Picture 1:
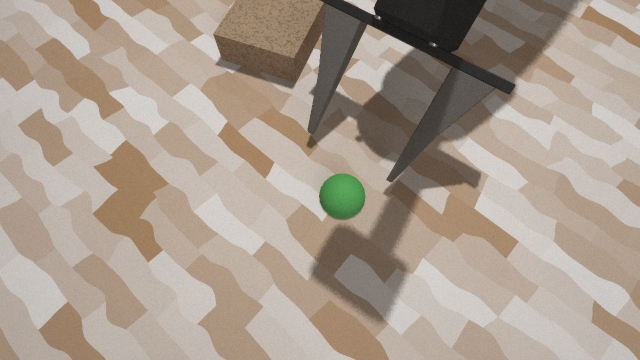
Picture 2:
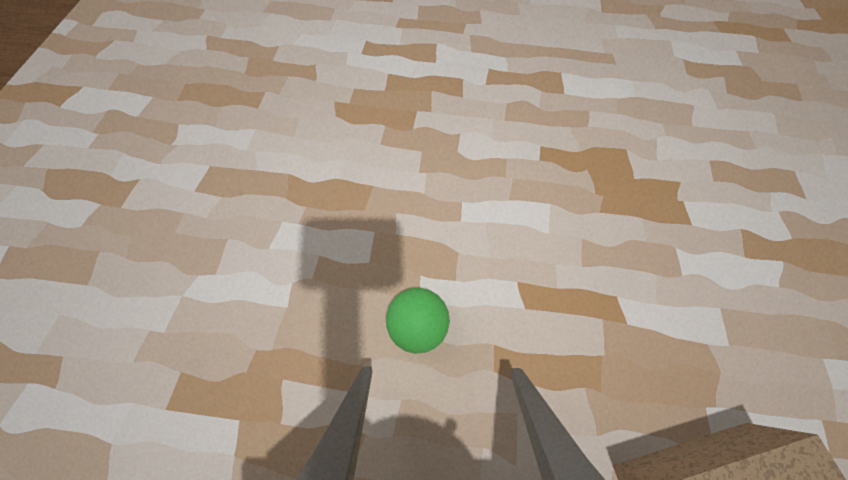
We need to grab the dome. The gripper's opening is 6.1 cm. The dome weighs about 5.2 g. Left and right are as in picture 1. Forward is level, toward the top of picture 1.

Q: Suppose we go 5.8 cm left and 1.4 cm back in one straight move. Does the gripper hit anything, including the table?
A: Yes
